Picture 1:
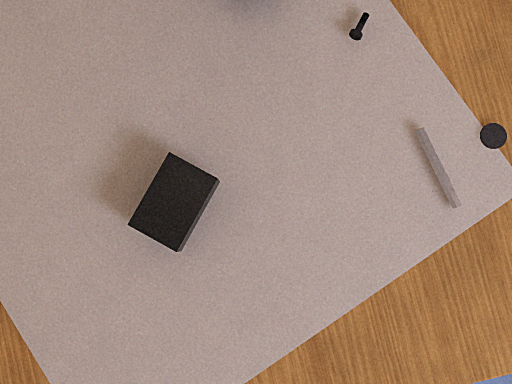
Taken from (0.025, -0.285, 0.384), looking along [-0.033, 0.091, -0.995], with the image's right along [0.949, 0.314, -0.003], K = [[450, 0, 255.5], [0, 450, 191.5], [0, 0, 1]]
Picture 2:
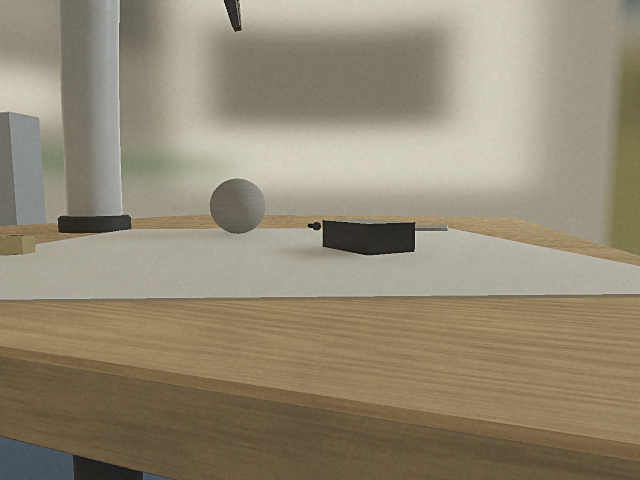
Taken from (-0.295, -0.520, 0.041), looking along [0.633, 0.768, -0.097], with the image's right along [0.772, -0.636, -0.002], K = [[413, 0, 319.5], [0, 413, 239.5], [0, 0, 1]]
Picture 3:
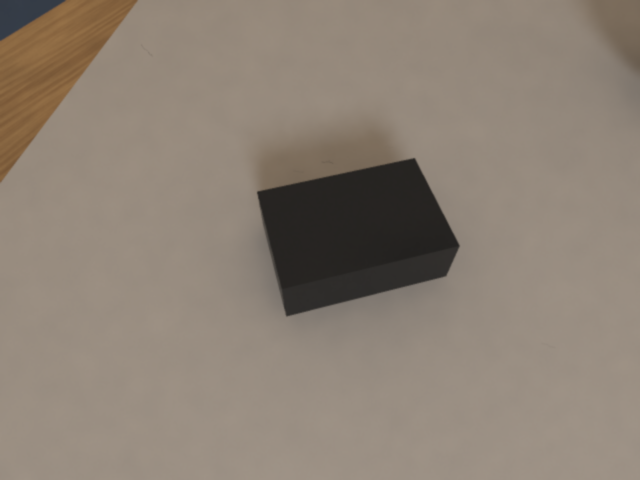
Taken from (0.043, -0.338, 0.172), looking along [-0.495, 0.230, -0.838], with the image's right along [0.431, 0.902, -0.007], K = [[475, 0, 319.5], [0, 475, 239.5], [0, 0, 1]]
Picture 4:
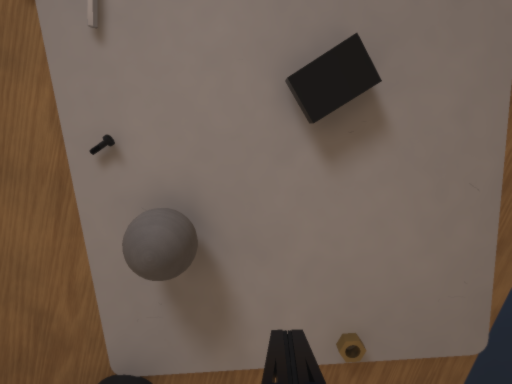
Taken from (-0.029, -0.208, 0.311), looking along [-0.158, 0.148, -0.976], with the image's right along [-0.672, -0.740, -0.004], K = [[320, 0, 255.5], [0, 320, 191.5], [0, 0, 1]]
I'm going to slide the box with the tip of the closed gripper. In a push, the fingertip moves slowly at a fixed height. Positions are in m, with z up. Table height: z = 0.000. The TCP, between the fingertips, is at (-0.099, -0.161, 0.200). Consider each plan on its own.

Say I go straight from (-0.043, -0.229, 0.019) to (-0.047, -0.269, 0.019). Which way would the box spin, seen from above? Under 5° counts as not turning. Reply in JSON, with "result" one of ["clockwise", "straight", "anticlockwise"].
{"result": "straight"}

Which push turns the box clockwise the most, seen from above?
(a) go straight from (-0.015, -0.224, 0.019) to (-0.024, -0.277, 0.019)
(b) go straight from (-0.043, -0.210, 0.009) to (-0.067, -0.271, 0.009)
(a)

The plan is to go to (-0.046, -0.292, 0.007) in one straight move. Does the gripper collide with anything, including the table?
Yes.

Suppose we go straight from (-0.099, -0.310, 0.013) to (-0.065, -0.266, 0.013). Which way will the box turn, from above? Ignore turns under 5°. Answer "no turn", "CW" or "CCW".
CW

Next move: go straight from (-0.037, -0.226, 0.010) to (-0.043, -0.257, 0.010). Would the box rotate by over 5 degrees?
No

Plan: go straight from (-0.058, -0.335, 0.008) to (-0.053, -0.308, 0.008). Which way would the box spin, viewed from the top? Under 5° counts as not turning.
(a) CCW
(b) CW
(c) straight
c

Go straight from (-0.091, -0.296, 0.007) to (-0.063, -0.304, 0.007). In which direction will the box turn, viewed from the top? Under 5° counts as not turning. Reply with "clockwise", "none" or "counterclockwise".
counterclockwise

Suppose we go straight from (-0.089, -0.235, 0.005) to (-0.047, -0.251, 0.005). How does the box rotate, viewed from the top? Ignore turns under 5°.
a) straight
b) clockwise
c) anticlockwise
b

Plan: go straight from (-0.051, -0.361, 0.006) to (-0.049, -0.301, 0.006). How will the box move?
It slides along with almost no turn.
